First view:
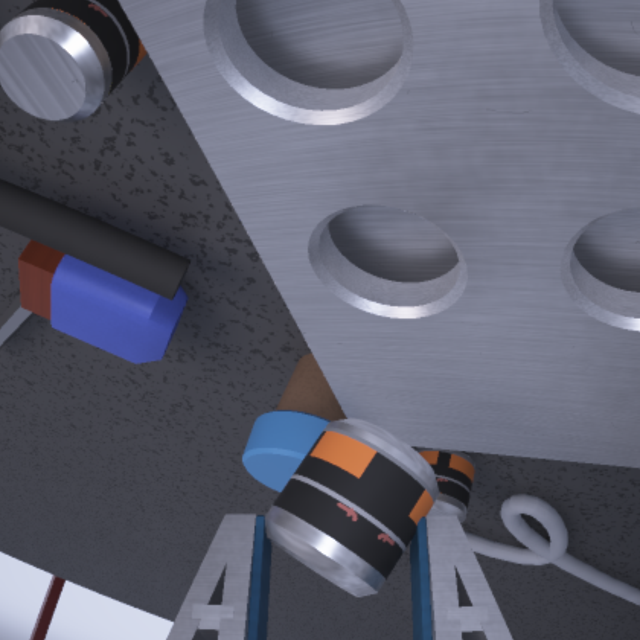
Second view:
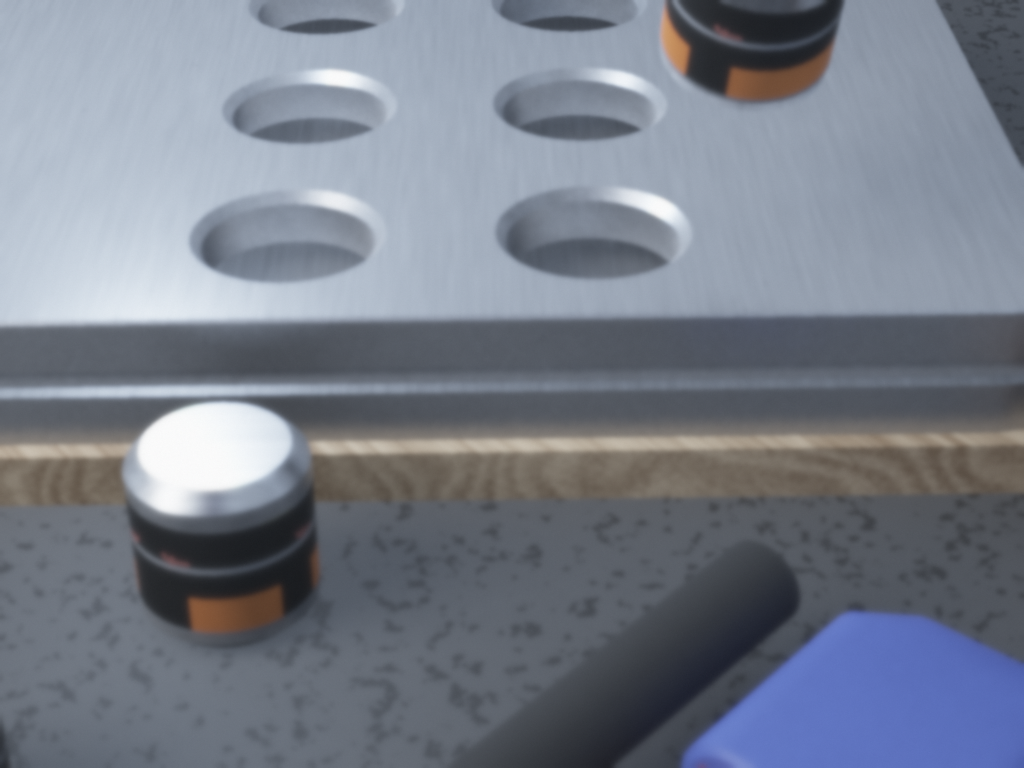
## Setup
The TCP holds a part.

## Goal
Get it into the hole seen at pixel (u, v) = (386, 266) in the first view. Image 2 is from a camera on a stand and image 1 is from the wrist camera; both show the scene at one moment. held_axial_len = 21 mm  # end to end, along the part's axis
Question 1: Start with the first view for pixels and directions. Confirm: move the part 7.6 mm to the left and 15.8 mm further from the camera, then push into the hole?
Not yet. That move goes the wrong way. Tilt the part's back end 18° to the right and 11° nearer to the camera, pivoting on its leading end. Move the part 7.6 mm to the left and 15.8 mm nearer to the camera. Then slide it straight in.
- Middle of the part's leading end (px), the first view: [389, 450]
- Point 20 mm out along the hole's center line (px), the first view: [354, 374]
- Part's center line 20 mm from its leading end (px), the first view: [318, 559]
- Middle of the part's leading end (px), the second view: [742, 62]
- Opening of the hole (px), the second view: [593, 230]
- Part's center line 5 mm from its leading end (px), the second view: [748, 31]
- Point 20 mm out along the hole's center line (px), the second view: [595, 82]
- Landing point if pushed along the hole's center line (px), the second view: [732, 224]
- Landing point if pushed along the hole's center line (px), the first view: [416, 338]

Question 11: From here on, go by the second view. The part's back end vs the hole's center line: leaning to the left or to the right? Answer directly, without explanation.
Right

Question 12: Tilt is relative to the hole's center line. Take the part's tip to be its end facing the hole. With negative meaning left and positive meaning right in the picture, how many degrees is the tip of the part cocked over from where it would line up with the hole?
-5°

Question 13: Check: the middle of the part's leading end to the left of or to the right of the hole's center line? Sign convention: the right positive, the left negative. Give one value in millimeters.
17.3
